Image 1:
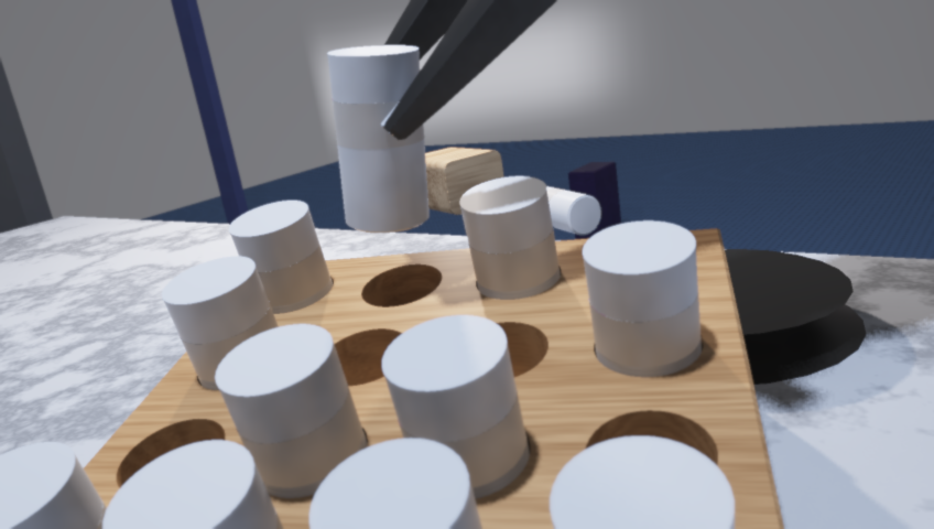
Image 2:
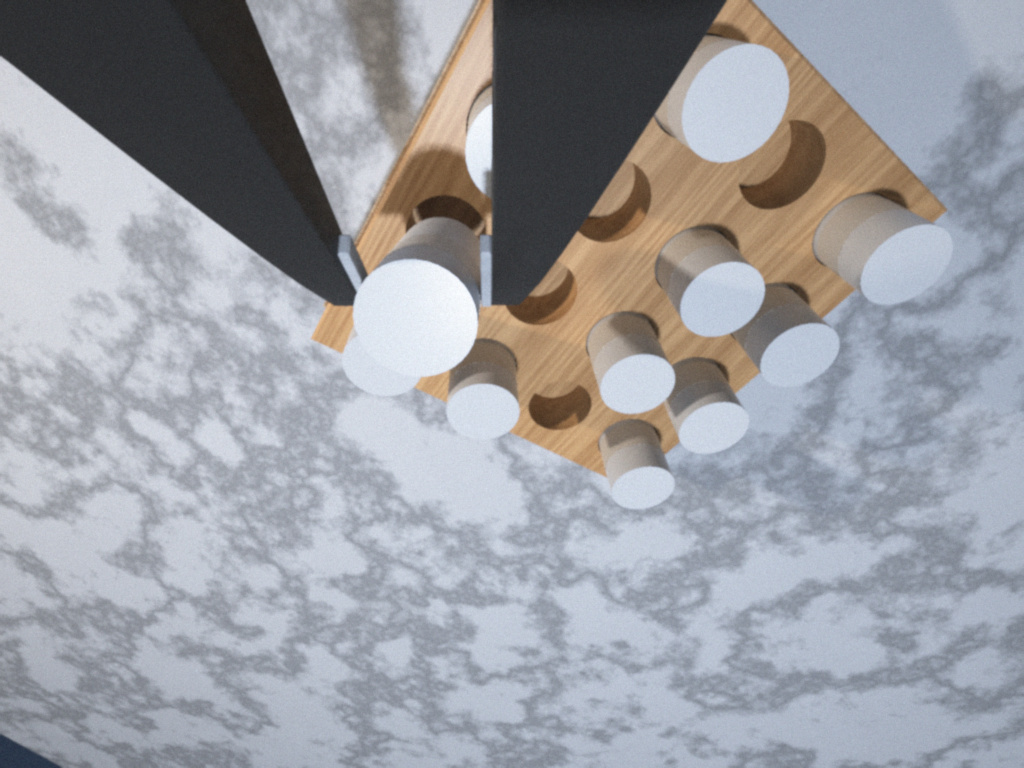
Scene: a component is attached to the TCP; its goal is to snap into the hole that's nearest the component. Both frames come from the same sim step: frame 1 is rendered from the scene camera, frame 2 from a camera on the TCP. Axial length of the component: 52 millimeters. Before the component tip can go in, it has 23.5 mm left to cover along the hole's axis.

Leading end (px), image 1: (387, 220)
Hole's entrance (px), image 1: (401, 284)
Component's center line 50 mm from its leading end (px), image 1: (373, 58)
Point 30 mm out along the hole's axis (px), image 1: (379, 203)
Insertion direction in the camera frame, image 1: [0.19, 0.87, 0.46]
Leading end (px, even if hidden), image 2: (442, 261)
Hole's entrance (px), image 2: (446, 236)
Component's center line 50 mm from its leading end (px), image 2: (417, 317)
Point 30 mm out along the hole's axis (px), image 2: (441, 274)
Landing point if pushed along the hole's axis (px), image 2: (446, 233)
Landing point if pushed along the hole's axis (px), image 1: (405, 283)
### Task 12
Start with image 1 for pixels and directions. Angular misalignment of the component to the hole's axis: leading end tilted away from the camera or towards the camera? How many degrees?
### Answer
Towards, 4°
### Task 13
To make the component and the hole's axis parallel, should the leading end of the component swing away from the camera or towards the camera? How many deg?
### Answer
Away, 4°
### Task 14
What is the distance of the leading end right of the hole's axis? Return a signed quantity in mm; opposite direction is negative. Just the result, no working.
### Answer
1.1
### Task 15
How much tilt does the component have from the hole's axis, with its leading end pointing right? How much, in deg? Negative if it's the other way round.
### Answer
-10
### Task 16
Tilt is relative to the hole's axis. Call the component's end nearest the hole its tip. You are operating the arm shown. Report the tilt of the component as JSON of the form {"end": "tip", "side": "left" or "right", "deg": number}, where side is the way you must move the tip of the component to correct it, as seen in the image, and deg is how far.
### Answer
{"end": "tip", "side": "right", "deg": 10}
